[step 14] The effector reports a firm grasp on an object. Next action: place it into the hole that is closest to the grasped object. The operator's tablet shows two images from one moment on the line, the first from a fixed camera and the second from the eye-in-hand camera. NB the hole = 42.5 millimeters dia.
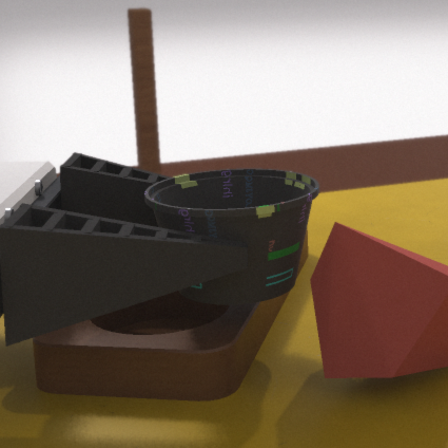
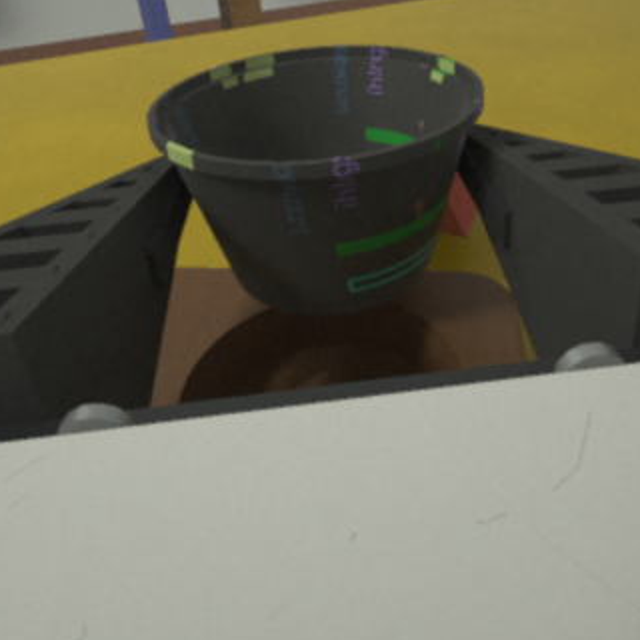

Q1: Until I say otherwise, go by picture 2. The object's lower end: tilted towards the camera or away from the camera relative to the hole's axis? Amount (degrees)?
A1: 0°
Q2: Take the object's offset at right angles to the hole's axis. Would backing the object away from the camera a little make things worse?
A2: Yes
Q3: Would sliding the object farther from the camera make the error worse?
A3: Yes
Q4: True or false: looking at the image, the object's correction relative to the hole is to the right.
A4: False
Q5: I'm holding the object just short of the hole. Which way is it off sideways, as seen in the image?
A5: Right.
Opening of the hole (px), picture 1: (159, 307)
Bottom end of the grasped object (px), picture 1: (236, 283)
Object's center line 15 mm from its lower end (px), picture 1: (234, 235)
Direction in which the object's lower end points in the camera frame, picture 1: [0.03, 0.98, 0.17]
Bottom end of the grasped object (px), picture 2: (333, 249)
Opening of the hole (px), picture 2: (322, 385)
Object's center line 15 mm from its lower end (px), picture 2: (325, 174)
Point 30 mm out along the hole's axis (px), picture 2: (299, 212)
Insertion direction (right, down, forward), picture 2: [0.07, 0.88, 0.47]
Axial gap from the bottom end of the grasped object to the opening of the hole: 8 mm
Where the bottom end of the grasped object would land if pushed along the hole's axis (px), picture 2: (336, 284)
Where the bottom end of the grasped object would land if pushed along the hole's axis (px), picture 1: (238, 308)
